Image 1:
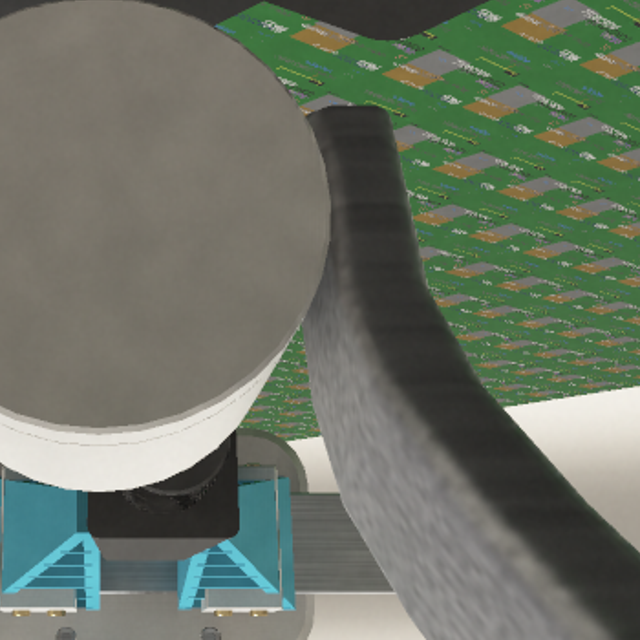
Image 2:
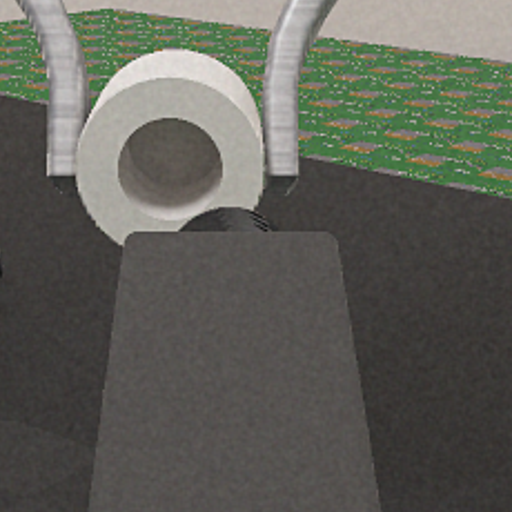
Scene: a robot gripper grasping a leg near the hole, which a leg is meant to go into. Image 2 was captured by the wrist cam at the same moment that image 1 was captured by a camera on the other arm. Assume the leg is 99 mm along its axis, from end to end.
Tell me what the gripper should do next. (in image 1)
Shift the leg 9.3 mm left and 1.0 mm up in the image. Then slide it straight in.
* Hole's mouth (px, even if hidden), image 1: (98, 313)
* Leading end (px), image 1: (170, 434)
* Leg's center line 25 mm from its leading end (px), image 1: (161, 462)
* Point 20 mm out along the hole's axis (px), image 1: (98, 363)
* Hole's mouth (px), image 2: (170, 169)
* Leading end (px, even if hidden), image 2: (229, 267)
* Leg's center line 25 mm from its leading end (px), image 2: (230, 338)
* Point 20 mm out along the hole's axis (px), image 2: (165, 199)
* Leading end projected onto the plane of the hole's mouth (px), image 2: (228, 163)
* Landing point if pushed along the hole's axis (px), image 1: (205, 324)
